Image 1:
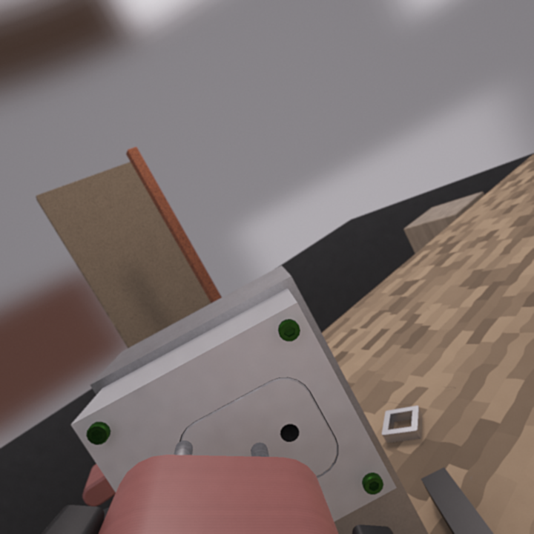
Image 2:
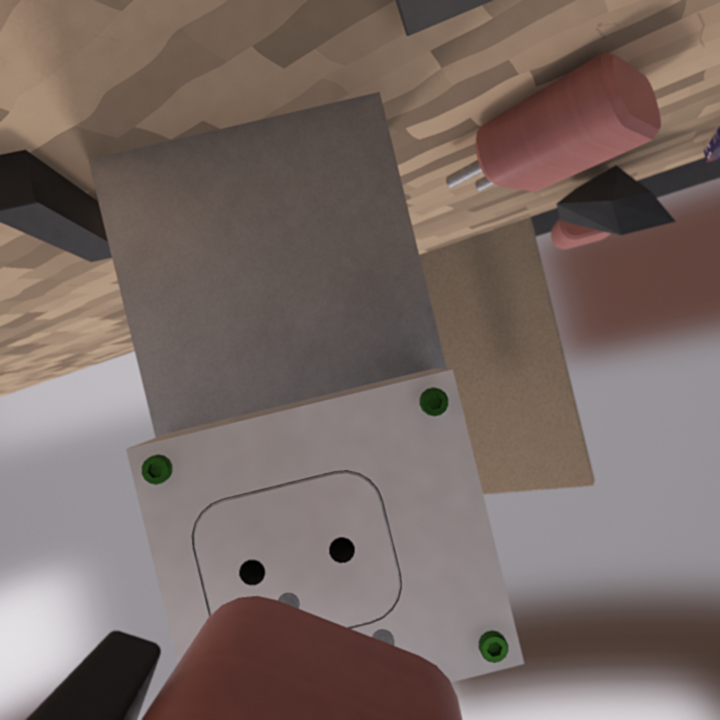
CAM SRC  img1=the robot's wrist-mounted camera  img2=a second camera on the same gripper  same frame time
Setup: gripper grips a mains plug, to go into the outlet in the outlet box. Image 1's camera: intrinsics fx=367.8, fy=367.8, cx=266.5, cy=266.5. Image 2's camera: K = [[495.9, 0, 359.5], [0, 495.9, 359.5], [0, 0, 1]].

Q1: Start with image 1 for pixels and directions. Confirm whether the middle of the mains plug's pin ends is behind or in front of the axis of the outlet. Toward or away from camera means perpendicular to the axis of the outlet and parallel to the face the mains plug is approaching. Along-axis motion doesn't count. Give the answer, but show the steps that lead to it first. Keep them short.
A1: Image 1: tip at (222, 448), outlet at (259, 449)
Image 2: tip at (335, 620), outlet at (297, 561)
Let g be the gap along the axis, d the offset away from image 1's camera, and s the offset to the right in image 1
s ≈ -10.1 mm
In image 1 it looks -1.0 mm out along the axis: 0.54 g + 0.84 d + 0.07 s = -1.0
In image 2 it looks 8.3 mm out along the axis: 0.38 g - 0.92 d = 8.3
Solving: g = 8.2 mm, d = -5.6 mm
=> in front

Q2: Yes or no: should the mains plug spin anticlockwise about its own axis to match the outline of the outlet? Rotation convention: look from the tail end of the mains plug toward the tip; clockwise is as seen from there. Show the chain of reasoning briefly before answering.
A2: Across its tip, its midline runs from (175, 447) to (267, 449)
Matched to the outlet, that would run from (181, 471) to (261, 425)
So it's rolled about 34° clockwise
=> yes

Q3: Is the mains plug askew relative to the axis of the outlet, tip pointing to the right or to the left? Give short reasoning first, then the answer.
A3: Tip at (222, 448)
20 mm back along its center line: (221, 505)
If it were straight, that would be at (216, 508)
The difference has a component of 5.3 px to the right
At about 5.0 px/mm, that's 5.3 / 5.0 = 1.1 mm
Its tail end leans asin(1.1 / 20) = 3° that way, so its tip points to the left
=> left

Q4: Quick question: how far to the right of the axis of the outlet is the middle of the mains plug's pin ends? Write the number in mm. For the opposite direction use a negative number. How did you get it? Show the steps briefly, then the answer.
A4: Tip at (222, 448), outlet at (259, 449)
Gap along the axis ≈ 8.1 mm
Pushed straight in, it lands at (223, 430)
Its miss has a component of 36.3 px to the left
Scale that way ≈ 3.6 px/mm
Offset = 36.3 / 3.6 = 10.1 mm
=> -10.1
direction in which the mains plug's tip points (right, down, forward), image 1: [-0.11, -0.08, 0.99]
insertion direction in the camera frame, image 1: [-0.06, -0.11, 0.99]
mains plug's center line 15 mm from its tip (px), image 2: (327, 670)
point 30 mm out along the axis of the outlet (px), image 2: (274, 643)
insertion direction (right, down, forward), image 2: [-0.02, 0.01, 1.00]
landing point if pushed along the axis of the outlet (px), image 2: (337, 600)

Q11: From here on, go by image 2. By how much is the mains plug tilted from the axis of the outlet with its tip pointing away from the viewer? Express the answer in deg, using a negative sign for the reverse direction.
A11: -1

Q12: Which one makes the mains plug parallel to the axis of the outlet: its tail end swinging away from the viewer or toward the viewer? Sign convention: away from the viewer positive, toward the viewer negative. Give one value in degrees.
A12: -1
